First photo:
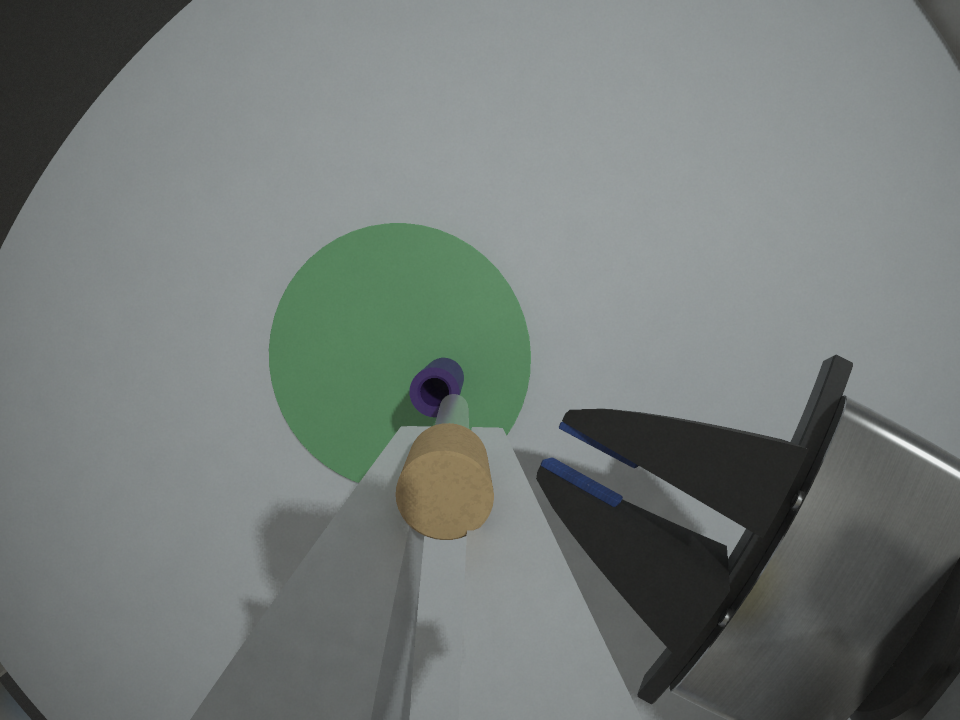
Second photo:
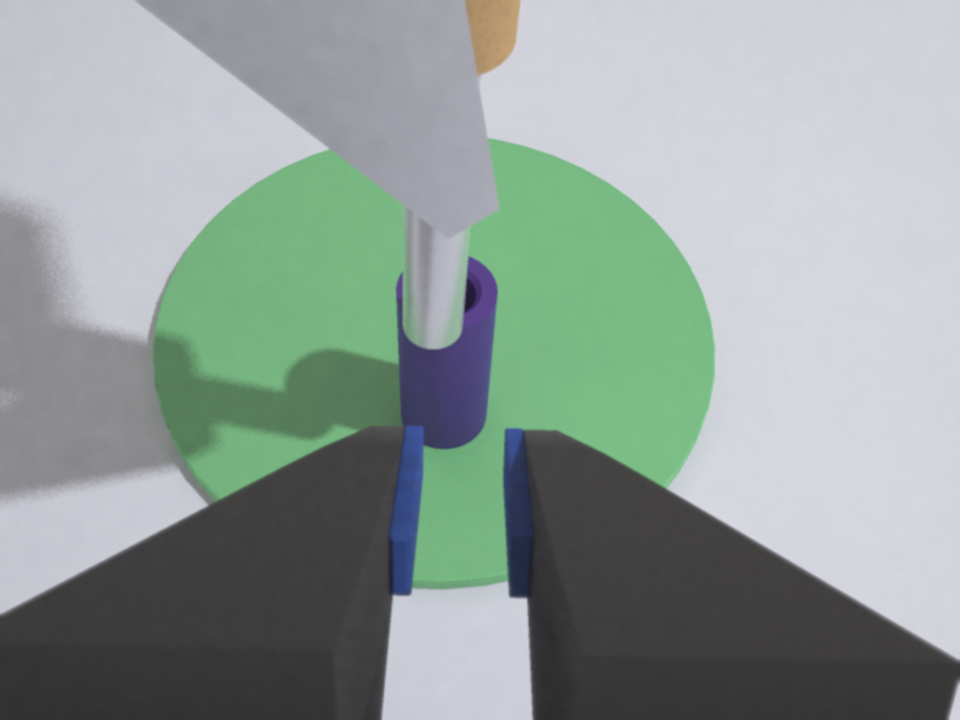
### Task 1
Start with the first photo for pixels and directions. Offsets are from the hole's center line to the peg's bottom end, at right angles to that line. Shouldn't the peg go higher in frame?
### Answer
Yes
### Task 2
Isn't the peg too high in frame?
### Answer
No
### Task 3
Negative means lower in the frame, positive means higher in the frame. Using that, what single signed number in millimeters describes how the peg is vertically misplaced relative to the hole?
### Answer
-4.7 mm
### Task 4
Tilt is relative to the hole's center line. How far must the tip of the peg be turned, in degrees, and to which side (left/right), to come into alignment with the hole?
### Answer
2 degrees, right
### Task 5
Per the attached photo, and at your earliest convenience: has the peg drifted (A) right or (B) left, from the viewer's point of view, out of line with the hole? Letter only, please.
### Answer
A
